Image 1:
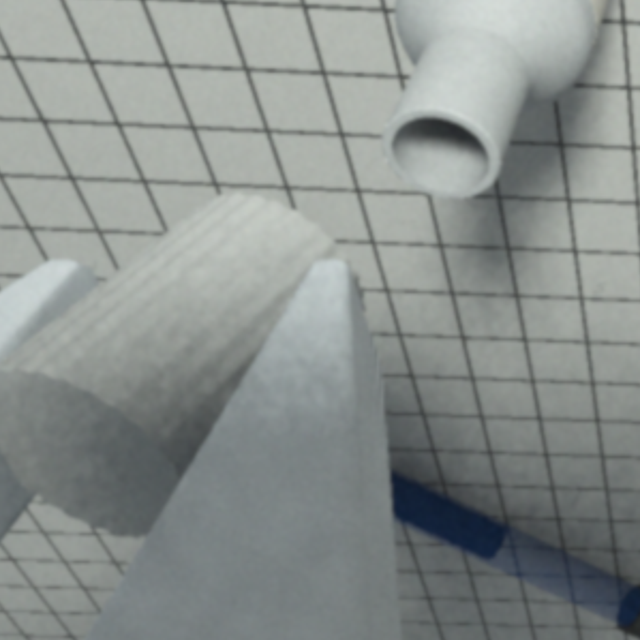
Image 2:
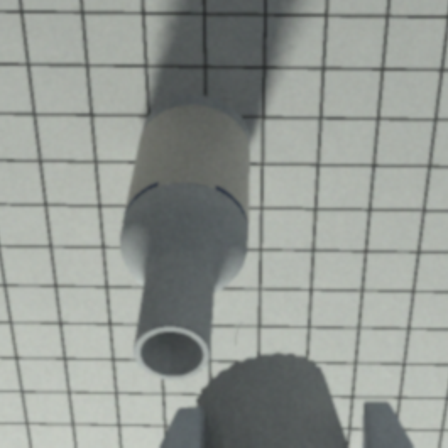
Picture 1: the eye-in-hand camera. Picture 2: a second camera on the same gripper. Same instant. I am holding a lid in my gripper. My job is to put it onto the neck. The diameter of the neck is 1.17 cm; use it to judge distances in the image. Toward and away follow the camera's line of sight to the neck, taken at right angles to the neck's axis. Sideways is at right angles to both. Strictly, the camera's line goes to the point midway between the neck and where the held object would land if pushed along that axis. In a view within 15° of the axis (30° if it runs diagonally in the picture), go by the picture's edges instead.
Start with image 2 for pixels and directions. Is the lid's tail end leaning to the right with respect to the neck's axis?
Yes

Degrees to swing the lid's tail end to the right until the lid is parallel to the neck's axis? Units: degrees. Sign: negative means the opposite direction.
-14

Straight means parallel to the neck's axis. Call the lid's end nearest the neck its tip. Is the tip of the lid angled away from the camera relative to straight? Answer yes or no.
no

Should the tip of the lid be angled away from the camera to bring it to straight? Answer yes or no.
yes

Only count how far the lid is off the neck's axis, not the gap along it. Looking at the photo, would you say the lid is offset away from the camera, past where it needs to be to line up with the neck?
No

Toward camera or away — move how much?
6.4 mm away from the camera.
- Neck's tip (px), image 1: [440, 155]
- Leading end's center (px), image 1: [277, 274]
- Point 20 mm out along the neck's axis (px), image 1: [382, 292]
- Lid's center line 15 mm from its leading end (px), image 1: [169, 374]
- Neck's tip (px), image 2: [171, 354]
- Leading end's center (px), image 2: [260, 396]
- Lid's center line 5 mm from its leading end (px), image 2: [269, 429]
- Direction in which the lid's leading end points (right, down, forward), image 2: [-0.22, -0.55, 0.80]
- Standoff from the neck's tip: 12.3 mm
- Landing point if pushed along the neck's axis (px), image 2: [260, 328]
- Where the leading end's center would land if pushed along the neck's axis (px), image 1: [320, 193]

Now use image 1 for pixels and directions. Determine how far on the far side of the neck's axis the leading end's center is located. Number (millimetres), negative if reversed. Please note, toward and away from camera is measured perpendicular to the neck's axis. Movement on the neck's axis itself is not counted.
11.6

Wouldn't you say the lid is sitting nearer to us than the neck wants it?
No
